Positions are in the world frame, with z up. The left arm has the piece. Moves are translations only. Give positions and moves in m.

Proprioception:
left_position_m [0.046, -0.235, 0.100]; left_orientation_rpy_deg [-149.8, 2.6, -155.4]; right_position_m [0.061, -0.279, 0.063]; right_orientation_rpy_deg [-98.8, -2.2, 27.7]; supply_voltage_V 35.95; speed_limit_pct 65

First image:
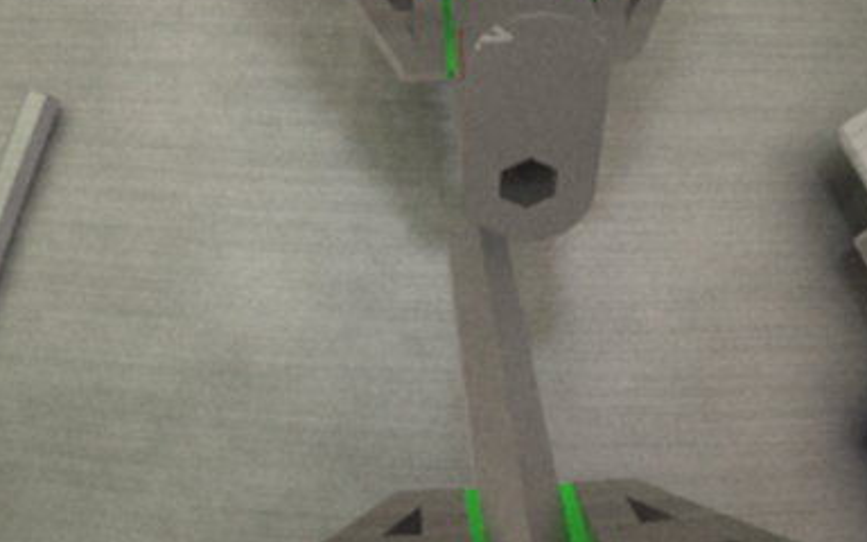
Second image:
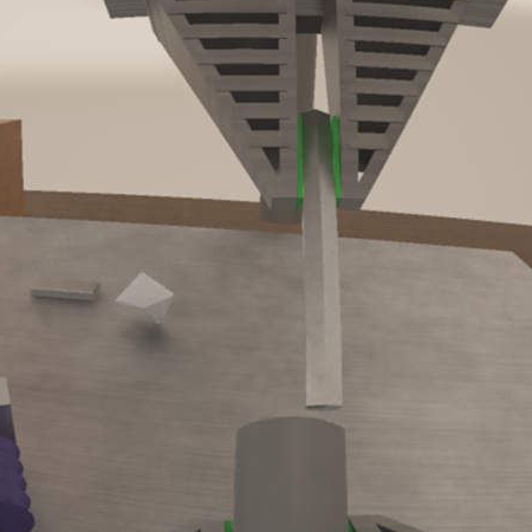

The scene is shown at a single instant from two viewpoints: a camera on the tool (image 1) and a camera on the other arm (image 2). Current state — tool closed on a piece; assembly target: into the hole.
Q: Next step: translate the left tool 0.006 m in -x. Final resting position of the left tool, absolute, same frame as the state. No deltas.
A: [0.040, -0.235, 0.100]
